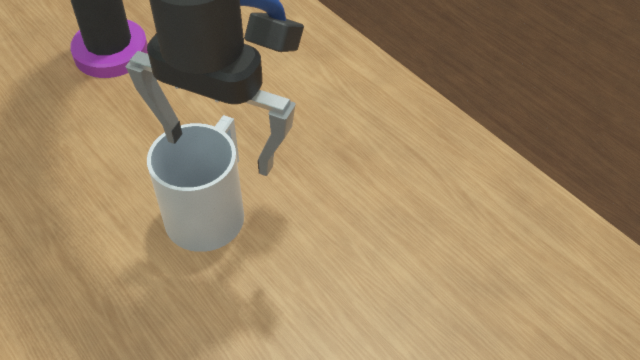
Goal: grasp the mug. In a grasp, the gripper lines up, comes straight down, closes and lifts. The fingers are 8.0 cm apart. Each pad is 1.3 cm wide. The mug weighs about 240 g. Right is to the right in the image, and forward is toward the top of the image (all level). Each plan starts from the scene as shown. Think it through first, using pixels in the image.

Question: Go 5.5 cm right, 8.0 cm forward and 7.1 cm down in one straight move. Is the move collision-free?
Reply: Path of the gripper's tip: (219, 153) to (289, 138)
Height above the table: 13.9 cm to 6.8 cm
After 6.9 cm, a finger hits the mug at (222, 134).
Answer: No

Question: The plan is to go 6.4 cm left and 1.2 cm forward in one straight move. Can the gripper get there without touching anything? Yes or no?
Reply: Path of the gripper's tip: (219, 153) to (146, 142)
Height above the table: 13.9 cm to 13.9 cm
Nothing is in the way.
Answer: Yes
